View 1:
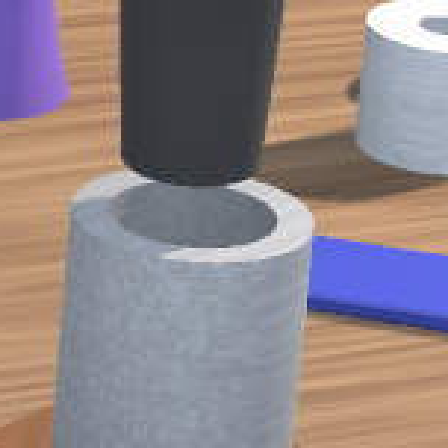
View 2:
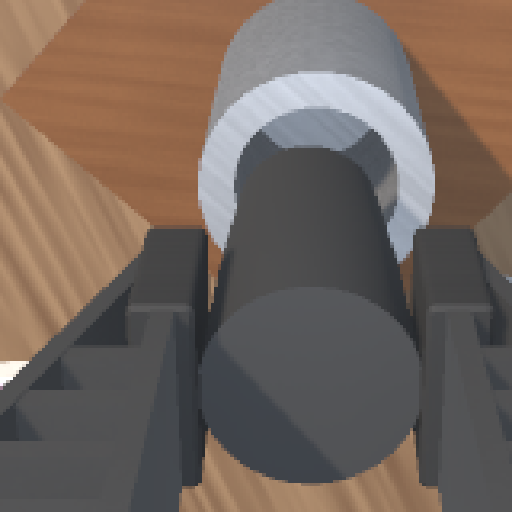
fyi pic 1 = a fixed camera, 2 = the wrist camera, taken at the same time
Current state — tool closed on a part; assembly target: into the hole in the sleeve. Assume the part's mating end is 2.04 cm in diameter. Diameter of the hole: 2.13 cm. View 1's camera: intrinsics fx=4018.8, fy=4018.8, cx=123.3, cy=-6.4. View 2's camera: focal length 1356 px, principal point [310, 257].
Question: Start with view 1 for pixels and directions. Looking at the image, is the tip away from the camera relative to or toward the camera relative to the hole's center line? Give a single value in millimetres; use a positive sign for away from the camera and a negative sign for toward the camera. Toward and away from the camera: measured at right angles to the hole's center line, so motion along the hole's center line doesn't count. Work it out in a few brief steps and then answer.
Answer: View 1: tip at [191, 159], hole at [192, 213]
View 2: tip at [308, 212], hole at [316, 187]
Let g be the gap along the axis, d the offset away from view 1's camera, and s the offset to the right in view 1
s ≈ -0.8 mm
In view 1 it looks 6.7 mm out along the axis: 0.92 g + 0.38 d = 6.7
In view 2 it looks -1.1 mm across the axis (right is positive): -0.99 d + 0.12 s = -1.1
Solving: g = 6.9 mm, d = 1.0 mm
=> 1.0
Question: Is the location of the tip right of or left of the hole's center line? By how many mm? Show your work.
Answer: Tip at [191, 159], hole at [192, 213]
Gap along the axis ≈ 6.8 mm
Pushed straight in, it lands at [186, 210]
Its miss has a component of 6.7 px left
Scale that way ≈ 8.02 px/mm
Offset = 6.7 / 8.02 = 0.8 mm
=> left, 0.8 mm
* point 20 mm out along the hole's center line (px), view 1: [206, 63]
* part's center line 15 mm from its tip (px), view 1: [198, 46]
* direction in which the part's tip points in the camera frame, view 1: [-0.06, 0.94, 0.34]
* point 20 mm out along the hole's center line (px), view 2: [317, 248]
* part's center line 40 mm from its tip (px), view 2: [310, 371]
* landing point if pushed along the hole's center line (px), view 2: [308, 192]
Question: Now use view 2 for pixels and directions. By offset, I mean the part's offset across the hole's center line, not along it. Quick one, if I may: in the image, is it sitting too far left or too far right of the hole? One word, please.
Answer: left
